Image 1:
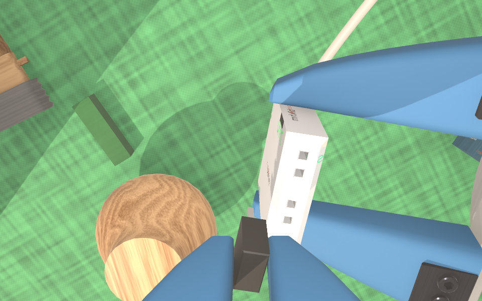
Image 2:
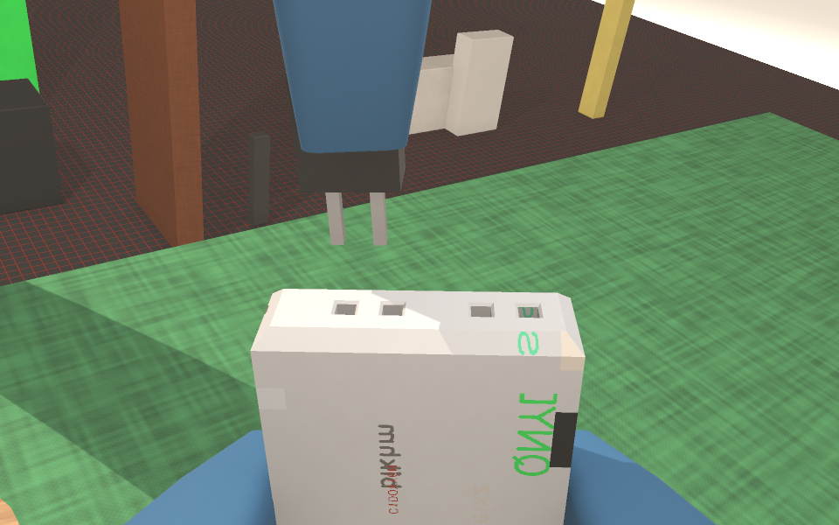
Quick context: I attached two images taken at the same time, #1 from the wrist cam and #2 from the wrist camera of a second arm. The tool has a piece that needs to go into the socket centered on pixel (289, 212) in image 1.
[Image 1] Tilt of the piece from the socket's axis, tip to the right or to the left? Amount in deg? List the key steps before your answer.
Tip at (248, 217)
20 mm back along its center line: (250, 267)
If it were straight, that would be at (249, 265)
The difference has a component of 1.5 px to the right
At about 4.43 px/mm, that's 1.5 / 4.43 = 0.3 mm
Its rear end leans asin(0.3 / 20) = 1° that way, so its tip points to the left
So: 1° left
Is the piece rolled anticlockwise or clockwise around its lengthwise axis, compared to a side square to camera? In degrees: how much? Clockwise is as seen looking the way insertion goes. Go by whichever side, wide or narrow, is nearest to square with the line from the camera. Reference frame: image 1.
14° clockwise
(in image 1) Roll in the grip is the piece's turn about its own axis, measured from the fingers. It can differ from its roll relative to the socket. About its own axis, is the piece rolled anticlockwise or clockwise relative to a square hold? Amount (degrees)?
12° clockwise
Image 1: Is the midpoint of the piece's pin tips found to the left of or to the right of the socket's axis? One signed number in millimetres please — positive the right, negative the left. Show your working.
Tip at (248, 217), socket at (289, 212)
Gap along the axis ≈ 2.0 mm
Pushed straight in, it lands at (248, 213)
Its miss has a component of 41.5 px to the left
Scale that way ≈ 3.68 px/mm
Offset = 41.5 / 3.68 = 11.3 mm
So: -11.3
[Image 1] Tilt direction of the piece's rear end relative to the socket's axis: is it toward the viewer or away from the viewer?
Away
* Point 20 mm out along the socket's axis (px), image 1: (298, 259)
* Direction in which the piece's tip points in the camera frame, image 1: [-0.02, -0.43, 0.90]
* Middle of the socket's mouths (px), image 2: (368, 307)
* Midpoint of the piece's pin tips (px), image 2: (359, 242)
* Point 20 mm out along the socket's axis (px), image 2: (360, 130)
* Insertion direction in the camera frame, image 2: [0.01, 0.86, 0.50]
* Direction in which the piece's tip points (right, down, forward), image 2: [0.03, 0.85, 0.52]
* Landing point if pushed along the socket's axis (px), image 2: (360, 256)
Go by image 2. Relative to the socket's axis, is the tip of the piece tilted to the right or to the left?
Right
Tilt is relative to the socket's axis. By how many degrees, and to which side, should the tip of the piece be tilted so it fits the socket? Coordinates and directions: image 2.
2° to the left
